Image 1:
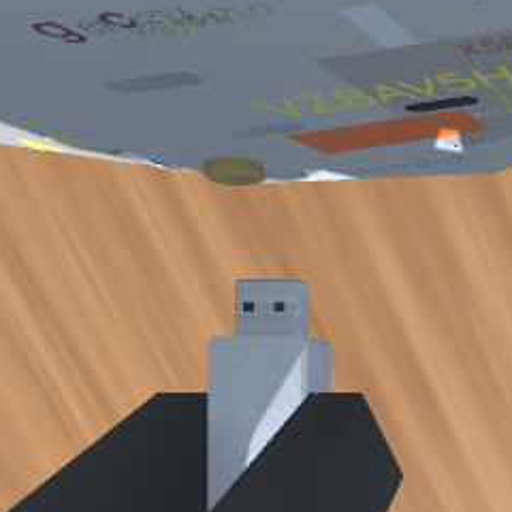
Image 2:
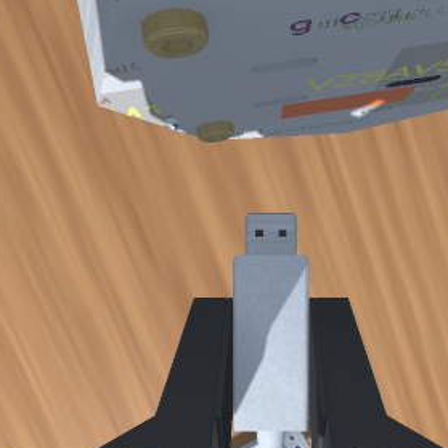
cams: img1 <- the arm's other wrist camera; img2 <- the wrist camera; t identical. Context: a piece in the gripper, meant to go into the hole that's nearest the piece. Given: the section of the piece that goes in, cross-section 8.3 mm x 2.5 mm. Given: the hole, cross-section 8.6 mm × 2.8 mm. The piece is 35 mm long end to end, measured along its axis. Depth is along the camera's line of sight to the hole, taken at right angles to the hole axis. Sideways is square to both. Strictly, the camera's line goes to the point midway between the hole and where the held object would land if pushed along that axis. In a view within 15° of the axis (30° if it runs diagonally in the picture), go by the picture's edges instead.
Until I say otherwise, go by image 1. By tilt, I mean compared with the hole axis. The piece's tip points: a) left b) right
b
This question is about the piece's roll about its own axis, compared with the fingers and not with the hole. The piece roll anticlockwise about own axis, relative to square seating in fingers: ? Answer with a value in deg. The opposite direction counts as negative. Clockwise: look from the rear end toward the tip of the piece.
0
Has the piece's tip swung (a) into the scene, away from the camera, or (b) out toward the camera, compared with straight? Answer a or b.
a
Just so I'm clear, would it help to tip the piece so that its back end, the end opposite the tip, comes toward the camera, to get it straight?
No
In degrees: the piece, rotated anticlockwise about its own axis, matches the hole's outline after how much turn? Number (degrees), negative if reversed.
0
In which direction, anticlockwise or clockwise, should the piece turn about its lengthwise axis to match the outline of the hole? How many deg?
0 degrees
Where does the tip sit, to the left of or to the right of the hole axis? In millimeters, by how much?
left, 3.5 mm
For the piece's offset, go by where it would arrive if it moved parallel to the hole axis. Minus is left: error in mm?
-3.5 mm
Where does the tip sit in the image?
(271, 281)
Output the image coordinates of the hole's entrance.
(267, 130)
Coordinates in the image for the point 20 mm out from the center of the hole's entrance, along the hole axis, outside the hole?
(312, 304)
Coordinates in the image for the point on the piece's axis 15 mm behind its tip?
(271, 405)
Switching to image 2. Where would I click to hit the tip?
(271, 214)
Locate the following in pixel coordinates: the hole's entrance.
(280, 101)
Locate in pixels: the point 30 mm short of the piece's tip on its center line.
(271, 400)
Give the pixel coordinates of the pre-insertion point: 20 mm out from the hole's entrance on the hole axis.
(297, 231)
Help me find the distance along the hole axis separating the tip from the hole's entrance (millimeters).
16.8 mm
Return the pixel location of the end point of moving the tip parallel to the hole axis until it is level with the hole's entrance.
(255, 104)
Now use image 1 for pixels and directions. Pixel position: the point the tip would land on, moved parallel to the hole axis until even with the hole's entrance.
(232, 134)
